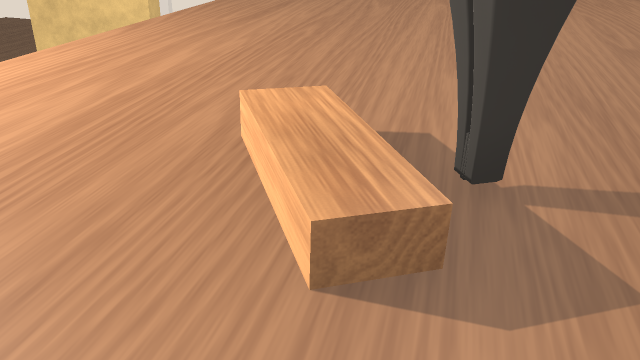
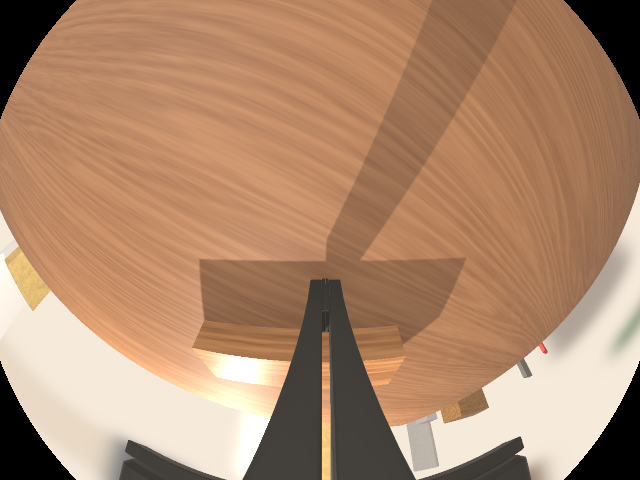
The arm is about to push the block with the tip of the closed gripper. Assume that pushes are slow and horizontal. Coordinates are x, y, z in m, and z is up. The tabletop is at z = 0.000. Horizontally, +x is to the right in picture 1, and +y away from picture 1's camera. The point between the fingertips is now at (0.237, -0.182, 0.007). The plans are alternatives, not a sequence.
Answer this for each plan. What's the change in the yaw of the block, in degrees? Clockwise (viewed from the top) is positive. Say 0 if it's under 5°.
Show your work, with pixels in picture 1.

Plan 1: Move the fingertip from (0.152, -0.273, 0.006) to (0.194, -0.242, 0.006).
Center of mass: (319, 160)
Path: (273, 305) to (400, 249)
Looking along the push, its line passes 0.064 m right of the center of mass.
Pushing on the right turns it counterclockwise.
Answer: -22

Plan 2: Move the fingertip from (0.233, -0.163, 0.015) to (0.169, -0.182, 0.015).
Center of mass: (319, 160)
Path: (459, 143) to (327, 155)
The line of the push goes through the center of mass.
That leaves almost no lever to turn it.
Answer: 0
